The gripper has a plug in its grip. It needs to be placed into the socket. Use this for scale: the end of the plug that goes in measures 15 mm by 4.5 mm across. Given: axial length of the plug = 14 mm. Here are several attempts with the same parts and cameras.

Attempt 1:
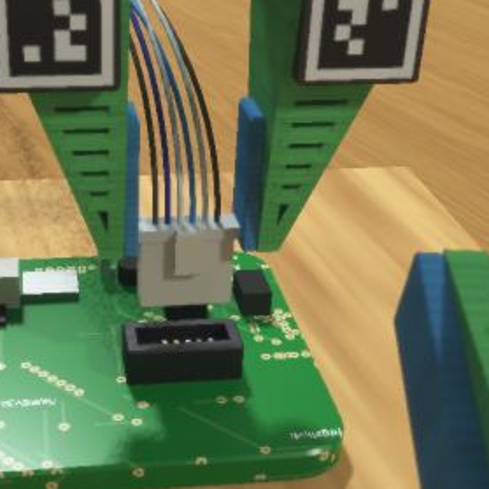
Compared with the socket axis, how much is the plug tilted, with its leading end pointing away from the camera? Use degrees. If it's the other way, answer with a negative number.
0

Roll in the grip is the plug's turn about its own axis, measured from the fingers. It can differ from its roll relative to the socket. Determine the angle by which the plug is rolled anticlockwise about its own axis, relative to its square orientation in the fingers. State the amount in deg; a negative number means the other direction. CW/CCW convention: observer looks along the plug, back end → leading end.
0

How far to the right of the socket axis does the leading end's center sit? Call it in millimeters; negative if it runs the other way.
0.0

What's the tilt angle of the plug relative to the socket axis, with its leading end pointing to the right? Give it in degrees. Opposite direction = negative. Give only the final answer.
0

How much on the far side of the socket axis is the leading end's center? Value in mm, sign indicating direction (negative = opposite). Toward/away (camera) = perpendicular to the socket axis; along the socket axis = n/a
0.0

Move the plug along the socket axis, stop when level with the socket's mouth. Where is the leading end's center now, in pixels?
(182, 333)

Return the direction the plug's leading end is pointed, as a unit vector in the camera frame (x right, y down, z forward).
[-0.01, 0.88, 0.47]

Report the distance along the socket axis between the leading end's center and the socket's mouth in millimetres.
6.9 mm

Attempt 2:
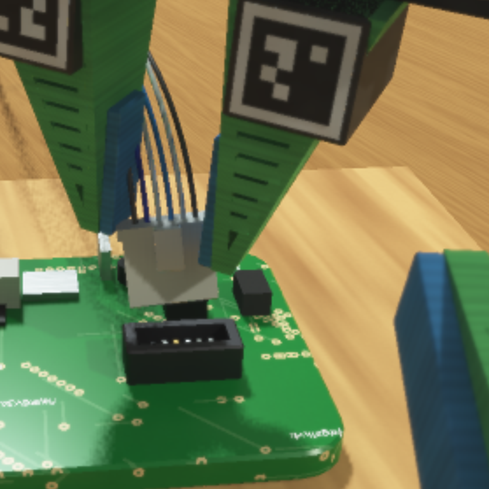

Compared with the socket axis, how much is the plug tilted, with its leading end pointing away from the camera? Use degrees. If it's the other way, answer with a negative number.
-7

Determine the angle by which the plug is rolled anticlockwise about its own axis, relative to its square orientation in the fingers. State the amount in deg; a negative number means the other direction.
27

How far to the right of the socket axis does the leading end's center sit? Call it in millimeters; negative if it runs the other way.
-1.7

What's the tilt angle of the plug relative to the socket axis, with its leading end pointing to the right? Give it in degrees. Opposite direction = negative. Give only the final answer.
7

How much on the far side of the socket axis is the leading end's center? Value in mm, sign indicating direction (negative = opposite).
2.3

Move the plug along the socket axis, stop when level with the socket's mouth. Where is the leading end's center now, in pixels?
(172, 326)

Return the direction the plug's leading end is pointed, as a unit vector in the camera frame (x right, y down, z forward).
[0.10, 0.93, 0.36]

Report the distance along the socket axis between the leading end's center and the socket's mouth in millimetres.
5.6 mm

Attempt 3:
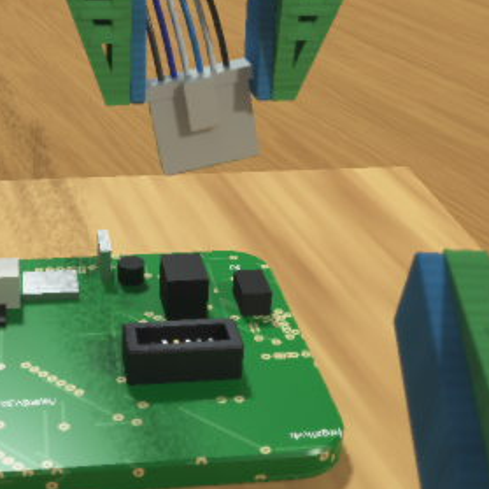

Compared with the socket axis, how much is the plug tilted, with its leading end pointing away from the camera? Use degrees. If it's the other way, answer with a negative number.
-2

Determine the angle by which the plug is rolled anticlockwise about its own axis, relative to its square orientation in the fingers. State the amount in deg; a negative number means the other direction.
0

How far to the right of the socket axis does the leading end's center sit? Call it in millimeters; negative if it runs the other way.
3.3

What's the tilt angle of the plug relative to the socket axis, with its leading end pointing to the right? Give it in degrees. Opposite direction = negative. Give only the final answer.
12

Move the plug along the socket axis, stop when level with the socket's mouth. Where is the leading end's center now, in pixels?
(201, 334)

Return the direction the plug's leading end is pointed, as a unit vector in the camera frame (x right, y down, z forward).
[0.19, 0.89, 0.41]

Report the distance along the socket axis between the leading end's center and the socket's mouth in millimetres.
31.9 mm

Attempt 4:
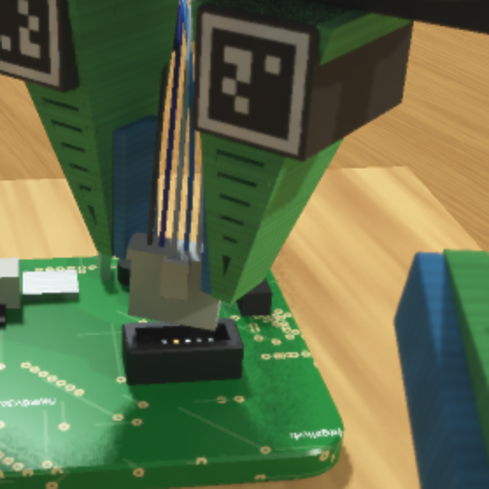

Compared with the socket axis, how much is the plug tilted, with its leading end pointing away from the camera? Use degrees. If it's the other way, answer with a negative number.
8

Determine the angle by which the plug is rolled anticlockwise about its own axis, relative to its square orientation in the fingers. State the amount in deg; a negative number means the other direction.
26

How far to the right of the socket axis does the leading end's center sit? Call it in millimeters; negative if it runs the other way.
-1.6

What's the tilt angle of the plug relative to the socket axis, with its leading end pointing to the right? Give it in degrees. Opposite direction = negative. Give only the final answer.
-3

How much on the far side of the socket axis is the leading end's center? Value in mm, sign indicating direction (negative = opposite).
1.2

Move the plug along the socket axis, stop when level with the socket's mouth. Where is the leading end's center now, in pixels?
(173, 329)

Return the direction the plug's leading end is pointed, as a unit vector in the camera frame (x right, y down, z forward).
[-0.05, 0.81, 0.59]

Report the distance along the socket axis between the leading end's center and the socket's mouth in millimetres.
2.8 mm
